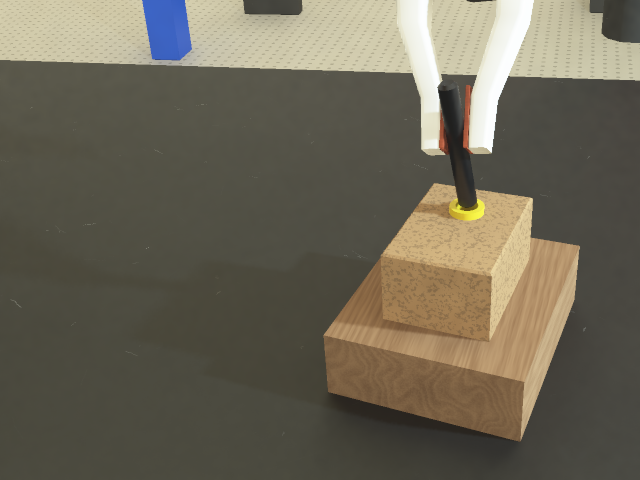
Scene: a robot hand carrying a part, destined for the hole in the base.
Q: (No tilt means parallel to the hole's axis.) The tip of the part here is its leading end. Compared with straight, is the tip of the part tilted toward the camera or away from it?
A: The tip is tilted 6° away from the camera.
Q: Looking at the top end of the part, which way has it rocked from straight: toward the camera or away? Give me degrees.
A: Toward the camera, 6°
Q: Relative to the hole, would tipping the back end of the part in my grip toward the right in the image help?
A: Yes
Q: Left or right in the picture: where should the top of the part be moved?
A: Right
